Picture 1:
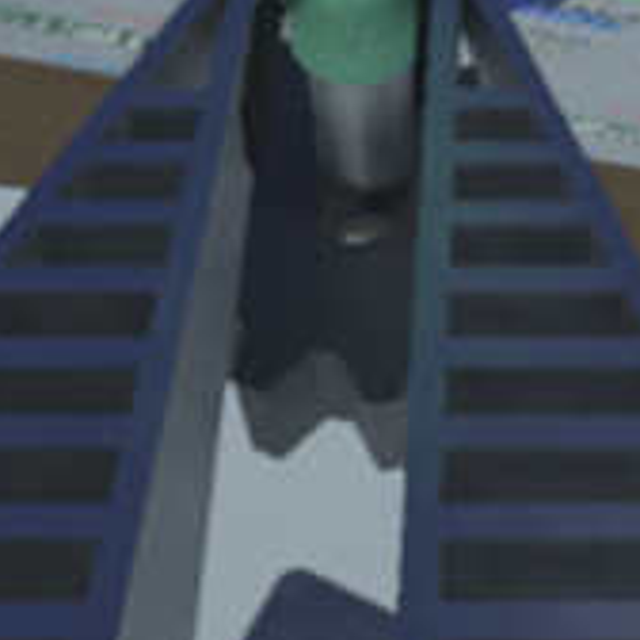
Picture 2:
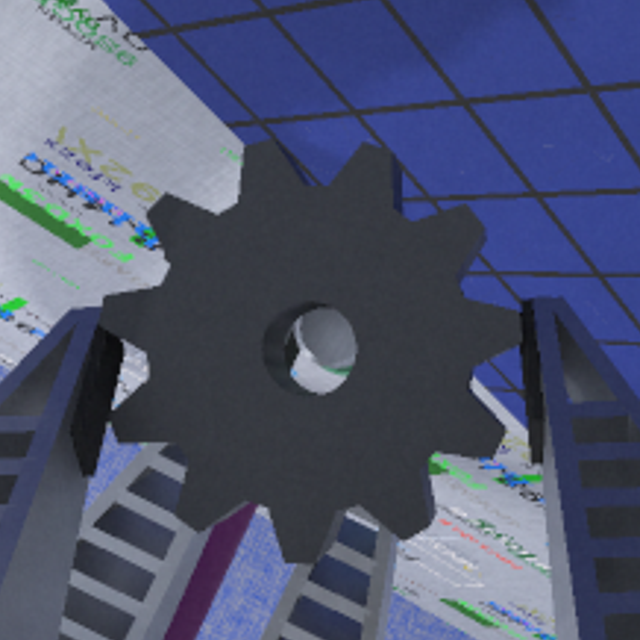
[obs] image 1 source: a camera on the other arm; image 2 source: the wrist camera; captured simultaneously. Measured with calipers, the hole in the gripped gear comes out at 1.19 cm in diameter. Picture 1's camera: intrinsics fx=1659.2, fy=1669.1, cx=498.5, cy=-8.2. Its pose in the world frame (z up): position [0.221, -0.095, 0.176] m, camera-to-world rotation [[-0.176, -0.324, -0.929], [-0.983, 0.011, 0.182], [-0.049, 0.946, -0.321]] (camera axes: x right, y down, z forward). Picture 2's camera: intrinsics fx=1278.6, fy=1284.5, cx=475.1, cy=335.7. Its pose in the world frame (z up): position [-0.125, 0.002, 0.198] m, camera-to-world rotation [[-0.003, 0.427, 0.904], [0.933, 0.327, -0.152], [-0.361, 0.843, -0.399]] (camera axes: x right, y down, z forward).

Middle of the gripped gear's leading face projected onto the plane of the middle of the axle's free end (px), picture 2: x=329, y=350
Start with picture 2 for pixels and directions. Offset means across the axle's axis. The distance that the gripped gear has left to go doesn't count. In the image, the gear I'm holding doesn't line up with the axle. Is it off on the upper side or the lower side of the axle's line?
lower
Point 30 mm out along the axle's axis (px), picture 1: x=377, y=295
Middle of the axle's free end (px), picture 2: x=333, y=328
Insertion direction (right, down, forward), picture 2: [-0.01, 0.01, 1.00]
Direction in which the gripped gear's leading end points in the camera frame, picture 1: [-0.02, -0.66, -0.75]
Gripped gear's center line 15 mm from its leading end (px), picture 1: x=369, y=266
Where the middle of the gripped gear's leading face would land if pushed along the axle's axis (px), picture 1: x=357, y=179
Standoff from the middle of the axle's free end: 3.6 mm
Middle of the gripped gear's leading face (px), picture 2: x=326, y=350
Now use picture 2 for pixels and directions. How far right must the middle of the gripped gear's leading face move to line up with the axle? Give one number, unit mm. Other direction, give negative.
0.5
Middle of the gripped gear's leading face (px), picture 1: x=359, y=197
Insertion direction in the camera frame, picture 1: [0.01, -0.67, -0.75]
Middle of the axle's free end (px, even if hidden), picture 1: x=367, y=158
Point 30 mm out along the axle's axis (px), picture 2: x=306, y=325
